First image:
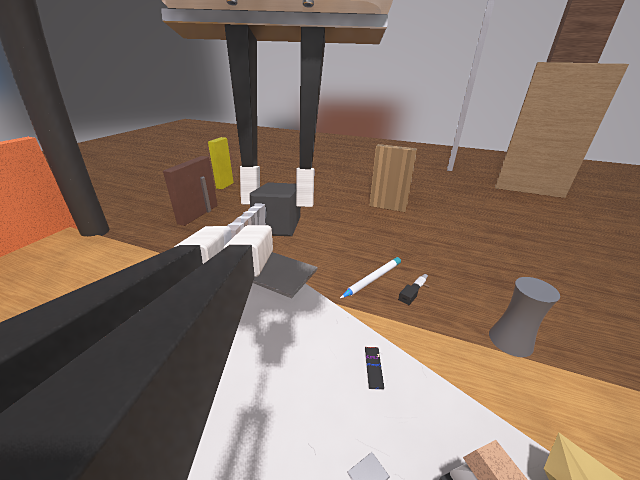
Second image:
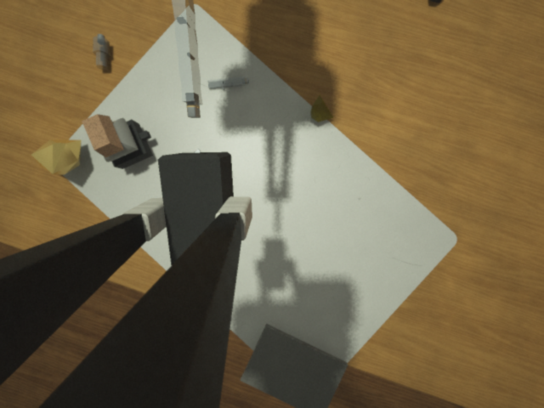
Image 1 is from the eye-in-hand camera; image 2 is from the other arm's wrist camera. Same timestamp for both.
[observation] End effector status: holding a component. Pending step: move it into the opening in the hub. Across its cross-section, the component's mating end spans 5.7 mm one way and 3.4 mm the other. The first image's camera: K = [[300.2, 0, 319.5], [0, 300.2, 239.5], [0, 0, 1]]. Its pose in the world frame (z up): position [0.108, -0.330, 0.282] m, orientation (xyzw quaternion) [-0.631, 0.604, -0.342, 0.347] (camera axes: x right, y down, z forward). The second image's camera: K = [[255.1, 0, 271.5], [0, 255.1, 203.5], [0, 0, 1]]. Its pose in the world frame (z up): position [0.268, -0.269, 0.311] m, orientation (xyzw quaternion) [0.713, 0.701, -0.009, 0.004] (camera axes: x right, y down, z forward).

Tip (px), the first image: (262, 212)
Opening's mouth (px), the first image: (262, 211)
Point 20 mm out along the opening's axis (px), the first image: (253, 221)
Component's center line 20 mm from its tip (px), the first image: (252, 222)
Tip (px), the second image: (194, 117)
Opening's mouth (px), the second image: (207, 153)
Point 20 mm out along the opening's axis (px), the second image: (203, 98)
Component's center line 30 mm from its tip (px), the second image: (185, 23)
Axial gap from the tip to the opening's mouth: 13.1 mm
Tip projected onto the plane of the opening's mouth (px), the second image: (197, 153)
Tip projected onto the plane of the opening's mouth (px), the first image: (268, 206)
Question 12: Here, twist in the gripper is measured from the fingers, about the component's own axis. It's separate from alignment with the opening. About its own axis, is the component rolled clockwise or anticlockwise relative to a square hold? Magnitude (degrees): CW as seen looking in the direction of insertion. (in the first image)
Clockwise, 3.4°
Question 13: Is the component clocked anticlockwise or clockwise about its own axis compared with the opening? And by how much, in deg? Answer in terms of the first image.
0.0°
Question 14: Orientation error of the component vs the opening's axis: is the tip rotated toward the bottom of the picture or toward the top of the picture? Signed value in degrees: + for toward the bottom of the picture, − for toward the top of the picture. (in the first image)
0.1
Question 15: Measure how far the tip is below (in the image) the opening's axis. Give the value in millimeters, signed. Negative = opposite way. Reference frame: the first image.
-2.7
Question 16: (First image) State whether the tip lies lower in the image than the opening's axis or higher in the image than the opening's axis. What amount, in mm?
Higher, 2.7 mm
